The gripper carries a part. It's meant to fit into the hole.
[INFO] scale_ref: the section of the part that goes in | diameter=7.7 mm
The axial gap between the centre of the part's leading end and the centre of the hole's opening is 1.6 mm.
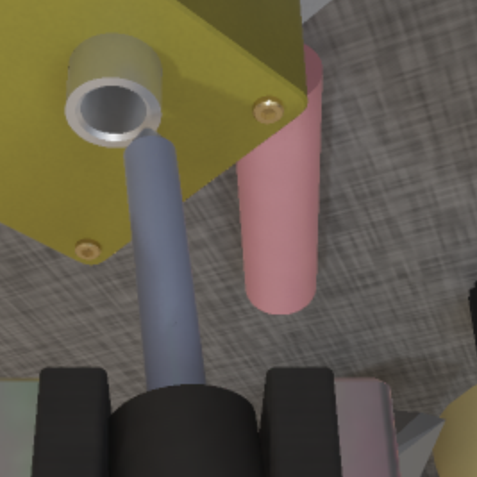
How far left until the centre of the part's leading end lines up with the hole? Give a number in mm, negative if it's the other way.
5.1

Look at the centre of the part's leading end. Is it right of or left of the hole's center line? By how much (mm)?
right, 5.1 mm

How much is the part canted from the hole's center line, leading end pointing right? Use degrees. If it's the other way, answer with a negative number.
-5.9

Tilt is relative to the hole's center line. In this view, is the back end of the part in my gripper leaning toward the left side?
No

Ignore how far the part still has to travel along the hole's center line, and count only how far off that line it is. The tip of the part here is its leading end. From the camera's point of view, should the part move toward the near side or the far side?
Toward the near side.
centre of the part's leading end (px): (147, 131)
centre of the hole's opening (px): (113, 114)
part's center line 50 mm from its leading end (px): (181, 426)
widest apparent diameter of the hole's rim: 67 px
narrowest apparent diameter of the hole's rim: 48 px
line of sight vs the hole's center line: 45.4°
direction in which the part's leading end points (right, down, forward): [-0.10, -0.87, 0.48]
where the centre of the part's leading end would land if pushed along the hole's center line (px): (147, 123)
